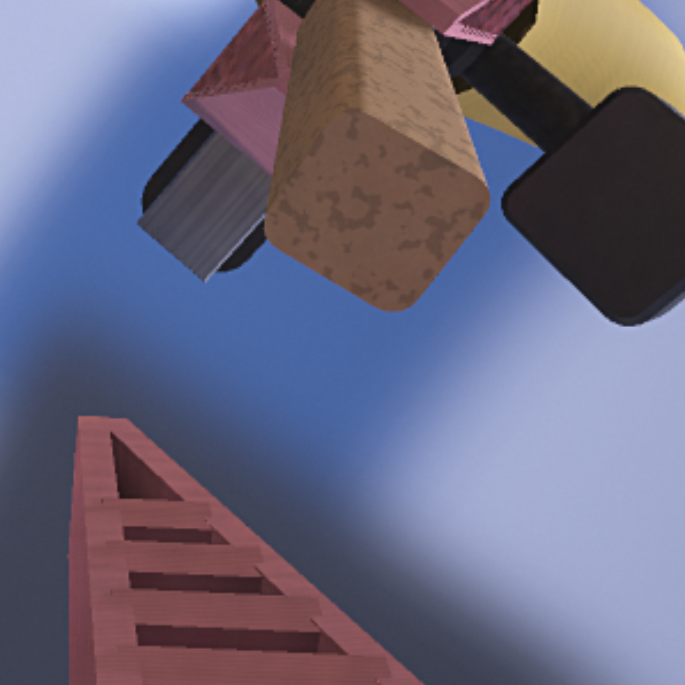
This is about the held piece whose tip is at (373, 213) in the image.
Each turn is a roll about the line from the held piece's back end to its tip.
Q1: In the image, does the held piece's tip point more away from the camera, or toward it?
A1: Toward
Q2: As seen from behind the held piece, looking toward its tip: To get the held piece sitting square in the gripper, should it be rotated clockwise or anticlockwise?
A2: Anticlockwise
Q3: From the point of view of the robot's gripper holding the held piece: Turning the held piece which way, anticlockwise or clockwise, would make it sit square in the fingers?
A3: Anticlockwise
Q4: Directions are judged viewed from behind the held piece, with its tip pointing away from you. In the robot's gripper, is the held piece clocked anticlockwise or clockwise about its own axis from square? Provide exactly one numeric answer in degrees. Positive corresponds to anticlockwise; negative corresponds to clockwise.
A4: -8
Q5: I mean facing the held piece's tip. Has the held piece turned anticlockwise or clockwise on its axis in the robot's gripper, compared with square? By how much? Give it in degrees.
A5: 8° anticlockwise
